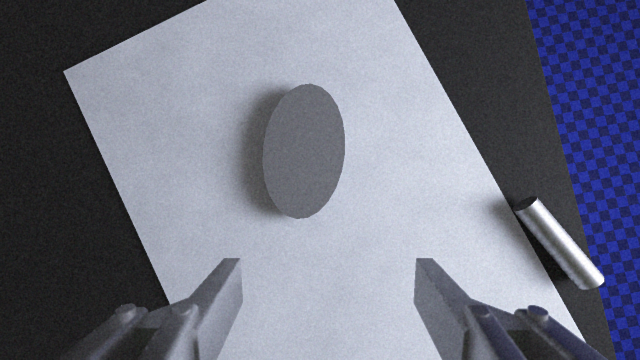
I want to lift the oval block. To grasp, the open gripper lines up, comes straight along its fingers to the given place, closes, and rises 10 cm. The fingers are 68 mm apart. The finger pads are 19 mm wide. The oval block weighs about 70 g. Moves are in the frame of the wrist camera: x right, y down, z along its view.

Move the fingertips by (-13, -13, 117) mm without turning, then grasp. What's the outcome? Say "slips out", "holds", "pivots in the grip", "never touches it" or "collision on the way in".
slips out
